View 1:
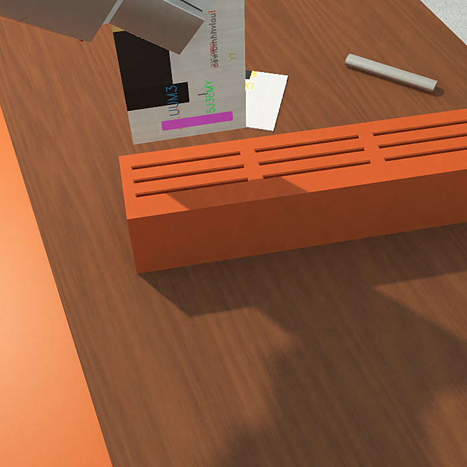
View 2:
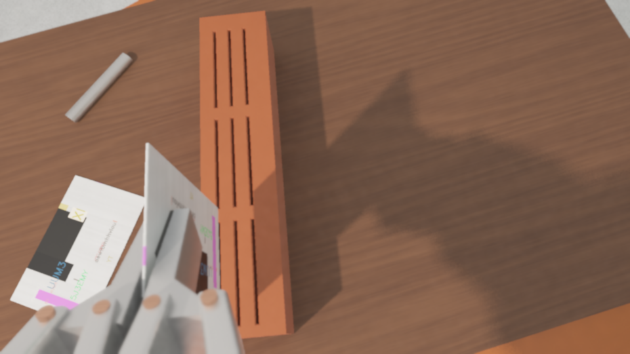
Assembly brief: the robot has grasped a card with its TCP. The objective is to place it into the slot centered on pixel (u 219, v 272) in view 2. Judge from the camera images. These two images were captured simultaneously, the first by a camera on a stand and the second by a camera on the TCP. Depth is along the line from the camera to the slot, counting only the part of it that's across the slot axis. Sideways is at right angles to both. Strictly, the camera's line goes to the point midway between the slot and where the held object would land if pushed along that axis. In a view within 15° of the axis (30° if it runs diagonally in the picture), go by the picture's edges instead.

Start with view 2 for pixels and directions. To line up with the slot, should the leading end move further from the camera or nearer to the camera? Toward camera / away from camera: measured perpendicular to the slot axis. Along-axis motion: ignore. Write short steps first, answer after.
View 2: leading end at (218, 262), slot at (219, 272)
View 1: leading end at (190, 135), slot at (186, 160)
Let g be the gap along the axis, d the offset away from view 2's camera, and s the offset downward in view 2
s ≈ -4.2 mm
In view 2 it looks 2.7 mm out along the axis: 0.28 g + 0.96 d + 0.03 s = 2.7
In view 1 it looks 11.5 mm out along the axis: 0.71 g + 0.63 d + 0.32 s = 11.5
Solving: g = 20.9 mm, d = -3.1 mm
Final answer: Further
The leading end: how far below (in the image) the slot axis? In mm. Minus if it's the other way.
-4.2
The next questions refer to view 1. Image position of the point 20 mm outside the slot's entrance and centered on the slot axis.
(184, 130)
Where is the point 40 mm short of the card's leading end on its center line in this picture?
(183, 66)
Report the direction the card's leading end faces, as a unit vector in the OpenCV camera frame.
[0.02, 0.63, 0.77]
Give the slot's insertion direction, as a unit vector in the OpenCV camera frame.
[0.00, 0.63, 0.77]
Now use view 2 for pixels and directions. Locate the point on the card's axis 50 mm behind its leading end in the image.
(184, 245)
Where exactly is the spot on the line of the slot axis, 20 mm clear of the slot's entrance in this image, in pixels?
(209, 267)
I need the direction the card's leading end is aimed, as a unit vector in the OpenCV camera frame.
[0.05, 0.31, 0.95]
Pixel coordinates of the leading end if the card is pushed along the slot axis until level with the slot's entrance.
(228, 268)
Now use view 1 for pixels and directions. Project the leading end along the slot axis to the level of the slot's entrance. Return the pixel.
(192, 166)
